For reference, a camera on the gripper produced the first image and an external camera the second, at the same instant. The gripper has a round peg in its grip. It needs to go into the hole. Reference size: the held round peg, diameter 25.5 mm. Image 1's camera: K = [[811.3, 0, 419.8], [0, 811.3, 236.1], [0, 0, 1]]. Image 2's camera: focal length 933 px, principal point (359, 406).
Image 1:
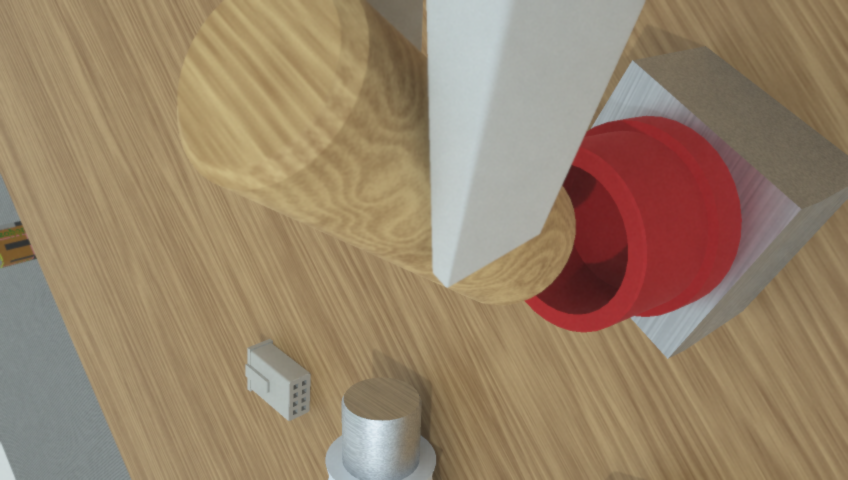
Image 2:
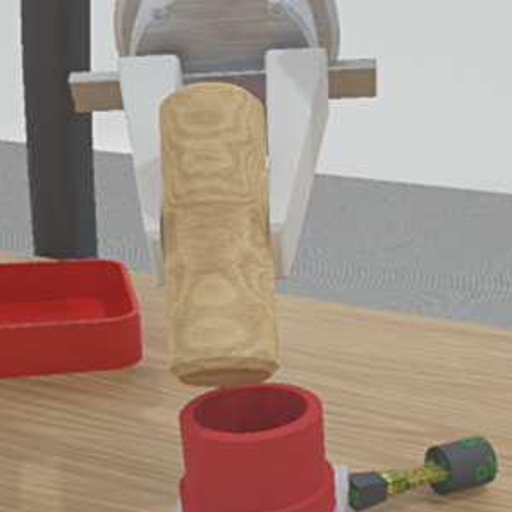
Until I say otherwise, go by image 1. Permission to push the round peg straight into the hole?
Not yet. Tilt the round peg's back end 20° down in the image and 27° away from the camera, pivoting on its tip. Shift the round peg 3.3 mm down in the image and 4.0 mm towards the camera. Then guide it straight in.
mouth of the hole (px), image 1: (563, 239)
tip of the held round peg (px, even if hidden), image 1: (508, 235)
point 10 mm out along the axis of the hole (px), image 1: (525, 251)
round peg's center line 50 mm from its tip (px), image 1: (352, 131)
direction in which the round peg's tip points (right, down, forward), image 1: [0.48, 0.25, 0.84]
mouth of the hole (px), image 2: (250, 408)
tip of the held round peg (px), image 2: (225, 377)
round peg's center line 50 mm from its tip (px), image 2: (215, 175)
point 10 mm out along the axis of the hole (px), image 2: (247, 369)
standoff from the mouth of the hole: 8.7 mm
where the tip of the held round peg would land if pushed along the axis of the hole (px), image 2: (229, 412)
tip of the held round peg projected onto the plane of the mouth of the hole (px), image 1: (542, 226)

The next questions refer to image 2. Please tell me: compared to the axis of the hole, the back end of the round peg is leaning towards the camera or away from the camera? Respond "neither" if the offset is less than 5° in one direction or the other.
away

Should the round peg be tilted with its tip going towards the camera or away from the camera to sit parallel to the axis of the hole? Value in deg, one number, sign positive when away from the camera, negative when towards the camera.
33
